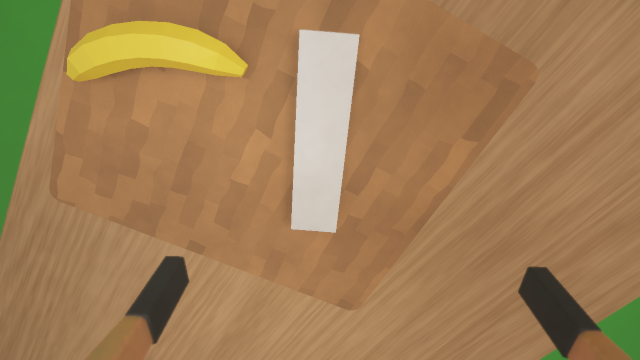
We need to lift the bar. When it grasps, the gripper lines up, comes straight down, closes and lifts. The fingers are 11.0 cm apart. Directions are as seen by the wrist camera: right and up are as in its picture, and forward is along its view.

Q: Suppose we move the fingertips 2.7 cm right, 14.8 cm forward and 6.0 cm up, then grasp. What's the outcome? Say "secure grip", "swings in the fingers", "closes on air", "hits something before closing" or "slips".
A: hits something before closing
